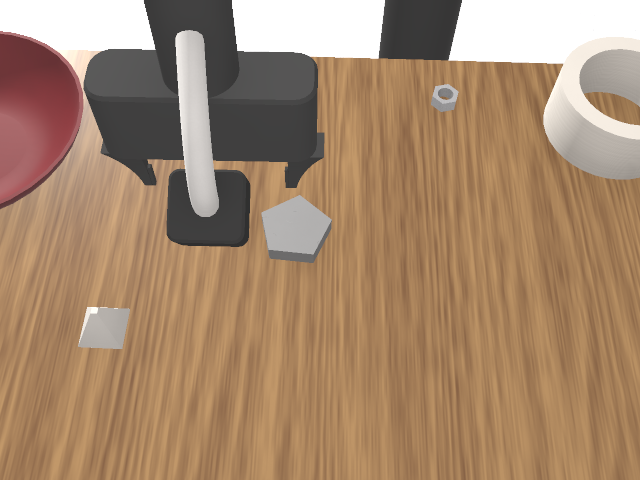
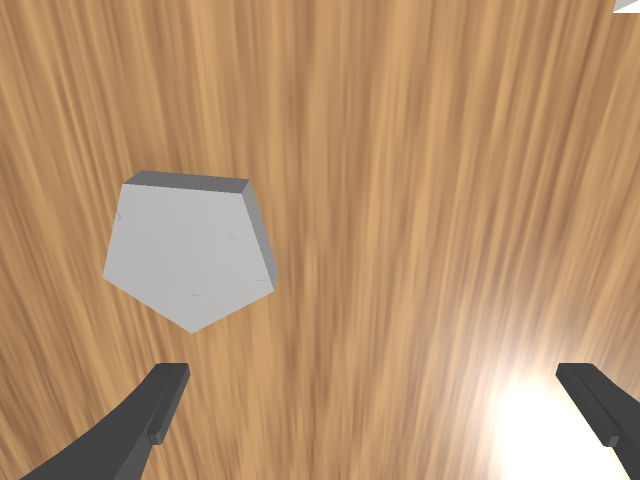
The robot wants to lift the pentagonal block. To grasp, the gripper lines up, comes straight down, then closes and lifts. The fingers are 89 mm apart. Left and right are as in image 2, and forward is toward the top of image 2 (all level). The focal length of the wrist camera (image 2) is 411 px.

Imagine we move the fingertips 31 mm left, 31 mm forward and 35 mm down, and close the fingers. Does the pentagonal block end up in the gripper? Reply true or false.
false
